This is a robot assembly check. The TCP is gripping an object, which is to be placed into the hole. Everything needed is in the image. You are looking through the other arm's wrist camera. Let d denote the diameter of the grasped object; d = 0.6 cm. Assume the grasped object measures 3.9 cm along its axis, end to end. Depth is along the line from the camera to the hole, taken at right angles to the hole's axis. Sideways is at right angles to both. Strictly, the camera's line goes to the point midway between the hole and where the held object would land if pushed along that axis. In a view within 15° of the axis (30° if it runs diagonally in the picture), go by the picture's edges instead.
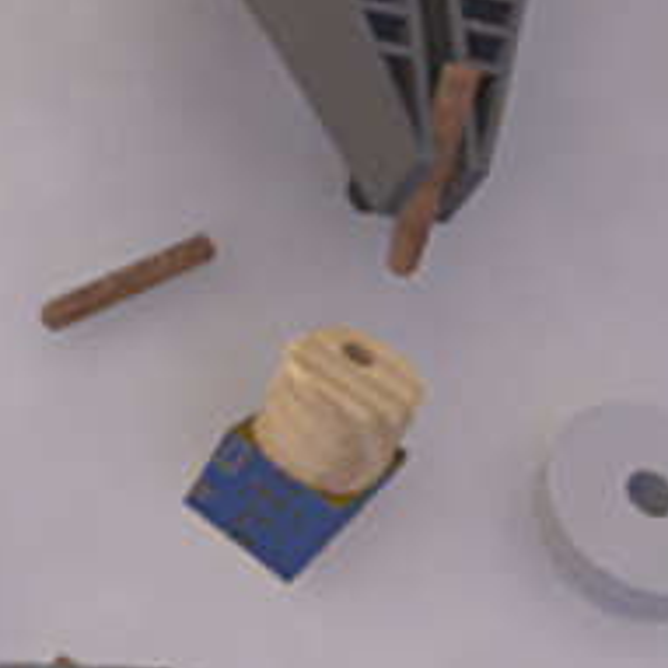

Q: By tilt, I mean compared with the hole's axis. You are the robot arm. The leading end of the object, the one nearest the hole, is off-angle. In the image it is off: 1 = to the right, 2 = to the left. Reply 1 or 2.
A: 1
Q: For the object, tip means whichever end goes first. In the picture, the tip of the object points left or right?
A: right
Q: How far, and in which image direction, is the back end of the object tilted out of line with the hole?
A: 6.4° to the left
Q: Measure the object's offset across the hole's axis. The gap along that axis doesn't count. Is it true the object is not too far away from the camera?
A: No
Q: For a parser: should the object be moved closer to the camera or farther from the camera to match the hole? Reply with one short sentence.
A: It should be moved closer to the camera.
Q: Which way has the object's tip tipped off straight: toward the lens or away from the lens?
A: Toward the lens, by 2.7°.
